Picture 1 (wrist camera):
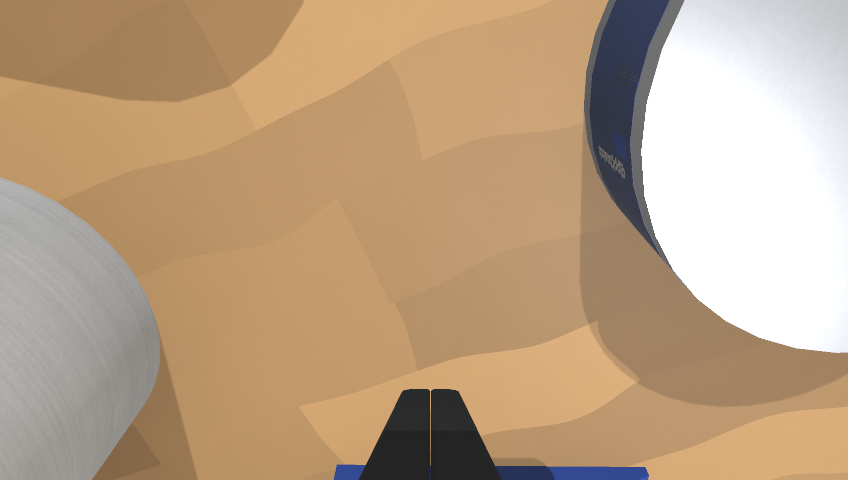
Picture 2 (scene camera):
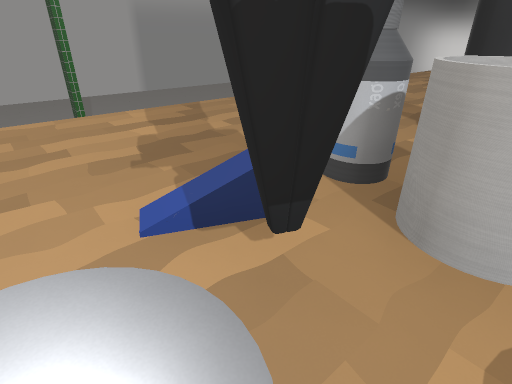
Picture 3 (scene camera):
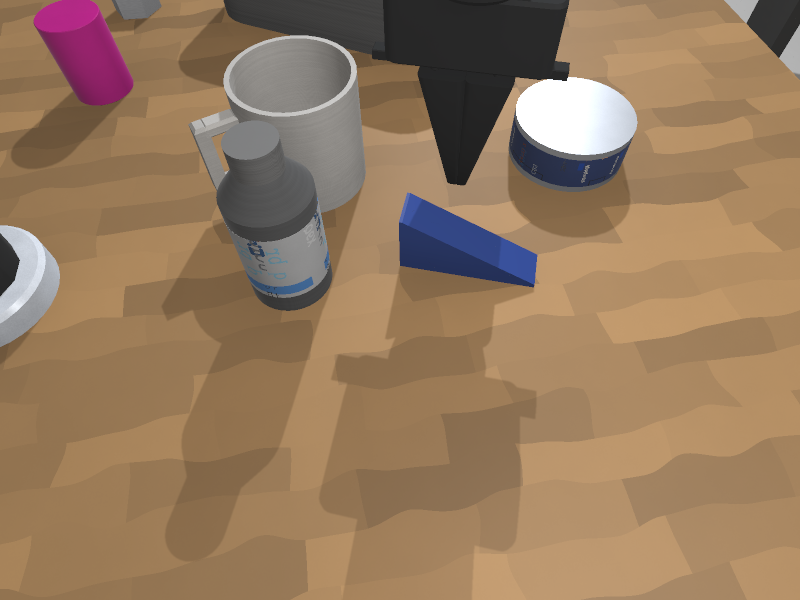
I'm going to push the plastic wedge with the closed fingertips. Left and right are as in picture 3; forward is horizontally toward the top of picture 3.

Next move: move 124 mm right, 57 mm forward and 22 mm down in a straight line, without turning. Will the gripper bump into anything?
Yes
